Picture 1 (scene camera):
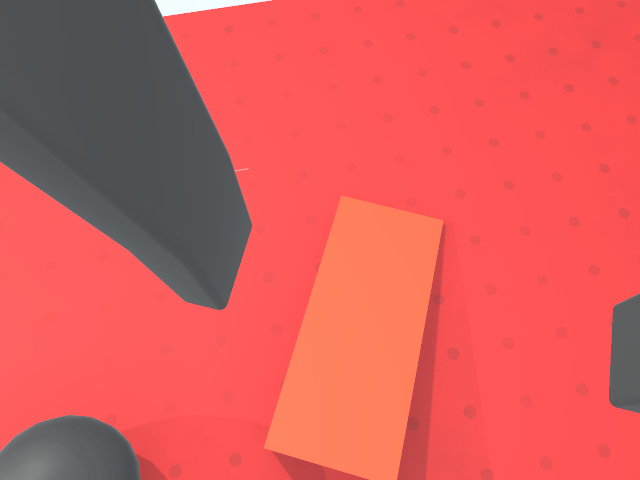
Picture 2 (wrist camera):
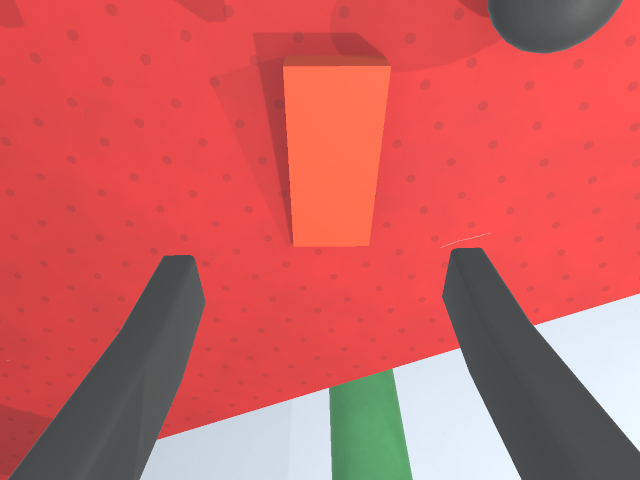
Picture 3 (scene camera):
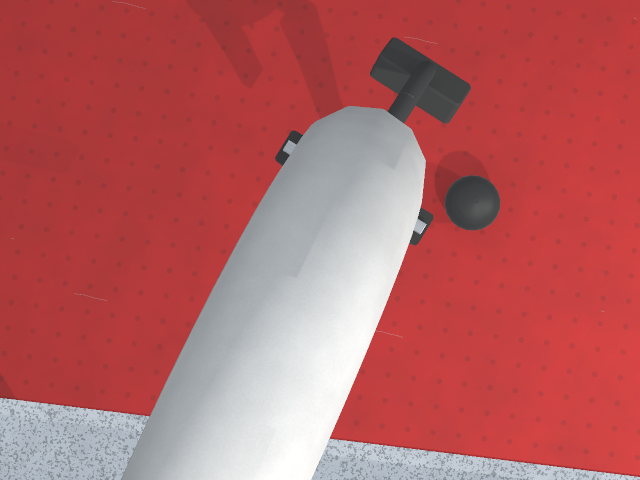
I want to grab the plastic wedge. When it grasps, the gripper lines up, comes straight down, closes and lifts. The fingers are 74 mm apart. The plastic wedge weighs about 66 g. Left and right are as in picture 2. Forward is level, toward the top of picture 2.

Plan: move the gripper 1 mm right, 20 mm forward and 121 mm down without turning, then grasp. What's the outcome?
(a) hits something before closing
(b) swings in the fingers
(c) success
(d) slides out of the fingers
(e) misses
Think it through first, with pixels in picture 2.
Open fingertips: (248, 94) and (393, 90)
Their height above the table: 7 mm
Way in: clear.
The fingers overlap it by 15 mm from their tips.
Width at the pads: 49 mm
Once gripped, the pads press on it head-on.
Weight: about 66 g
Center of mass: (333, 143), 28 mm horizontally from the middle of where it's gripped
The pads can hold that.
Answer: c

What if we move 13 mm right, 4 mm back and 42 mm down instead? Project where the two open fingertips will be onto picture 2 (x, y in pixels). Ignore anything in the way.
(259, 217) and (449, 212)

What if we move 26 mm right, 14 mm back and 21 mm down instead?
(290, 271) and (495, 266)

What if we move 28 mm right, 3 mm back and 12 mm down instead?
(294, 264) and (519, 259)

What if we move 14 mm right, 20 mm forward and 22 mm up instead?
(226, 278) and (545, 270)
